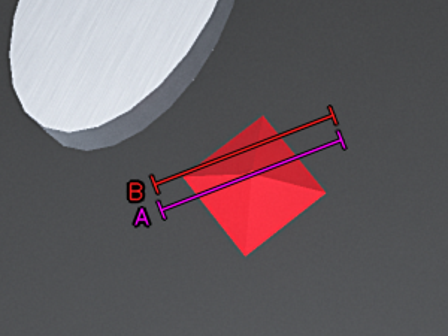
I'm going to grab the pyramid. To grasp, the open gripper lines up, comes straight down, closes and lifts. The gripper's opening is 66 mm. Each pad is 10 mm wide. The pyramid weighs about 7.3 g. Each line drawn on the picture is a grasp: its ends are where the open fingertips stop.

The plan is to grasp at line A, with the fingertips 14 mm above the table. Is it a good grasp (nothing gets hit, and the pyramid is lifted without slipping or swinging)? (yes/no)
no
